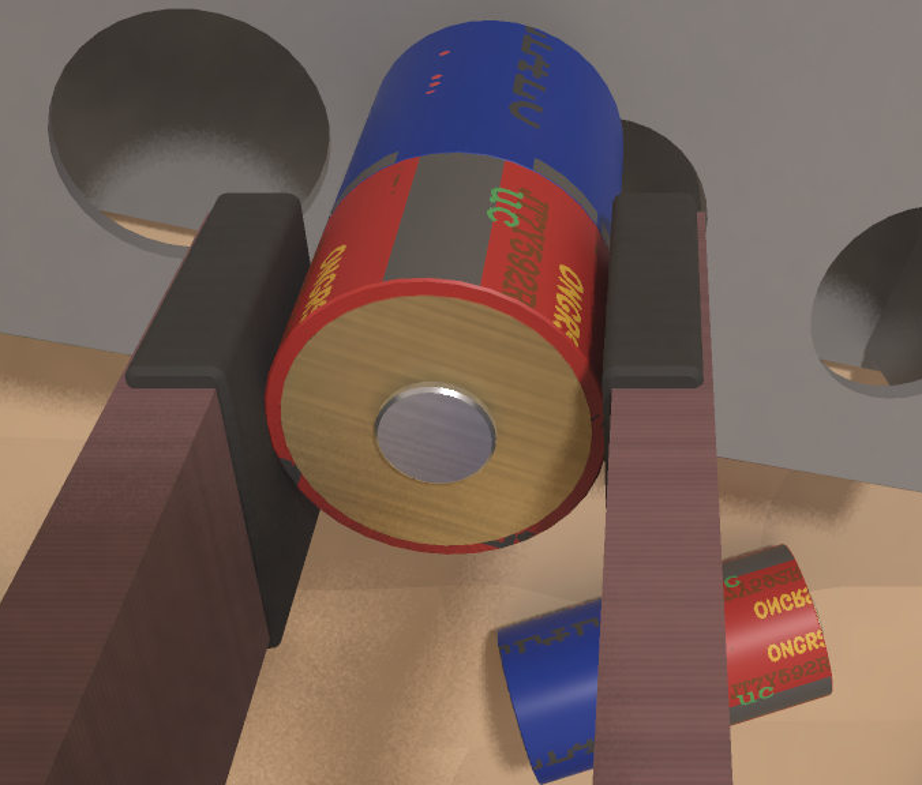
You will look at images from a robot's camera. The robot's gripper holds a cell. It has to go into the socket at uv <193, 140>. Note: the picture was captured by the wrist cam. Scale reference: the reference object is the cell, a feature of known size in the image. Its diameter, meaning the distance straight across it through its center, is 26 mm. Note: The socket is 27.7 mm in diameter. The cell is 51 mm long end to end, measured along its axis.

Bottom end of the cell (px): x=497, y=139
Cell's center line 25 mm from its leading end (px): x=472, y=261
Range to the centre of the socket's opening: 16.0 cm
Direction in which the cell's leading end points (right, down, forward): [0.00, -0.58, 0.82]
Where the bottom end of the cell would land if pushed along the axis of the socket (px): x=489, y=115
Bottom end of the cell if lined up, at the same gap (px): x=191, y=166
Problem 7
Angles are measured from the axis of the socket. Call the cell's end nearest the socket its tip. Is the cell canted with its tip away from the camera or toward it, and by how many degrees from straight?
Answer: Tip toward the camera, 2°
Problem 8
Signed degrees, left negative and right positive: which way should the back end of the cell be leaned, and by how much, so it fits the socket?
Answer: +13°
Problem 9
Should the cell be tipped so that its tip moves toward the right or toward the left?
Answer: Its tip should move toward the left.
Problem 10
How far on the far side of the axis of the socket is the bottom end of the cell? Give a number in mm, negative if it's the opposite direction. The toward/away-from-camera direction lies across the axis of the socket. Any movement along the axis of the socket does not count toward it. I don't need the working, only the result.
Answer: 0.4
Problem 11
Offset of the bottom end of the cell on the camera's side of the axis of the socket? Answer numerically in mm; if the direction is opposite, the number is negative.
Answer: -0.4
